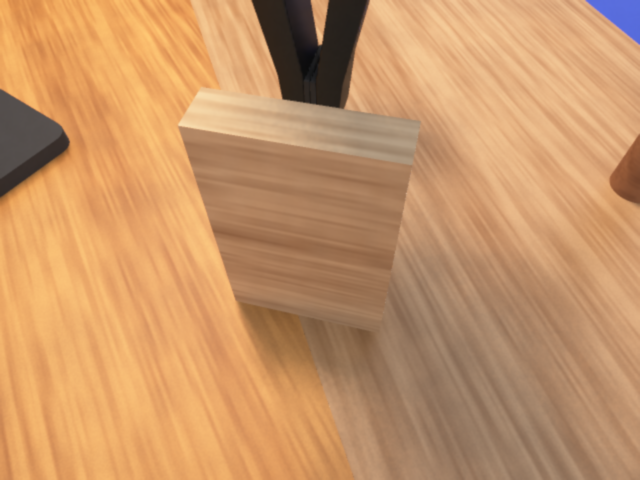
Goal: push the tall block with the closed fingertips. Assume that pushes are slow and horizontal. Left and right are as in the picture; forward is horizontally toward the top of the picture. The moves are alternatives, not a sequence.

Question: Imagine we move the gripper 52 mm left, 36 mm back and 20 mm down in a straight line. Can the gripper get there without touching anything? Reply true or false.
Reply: false

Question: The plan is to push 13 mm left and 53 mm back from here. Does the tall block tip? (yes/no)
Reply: yes
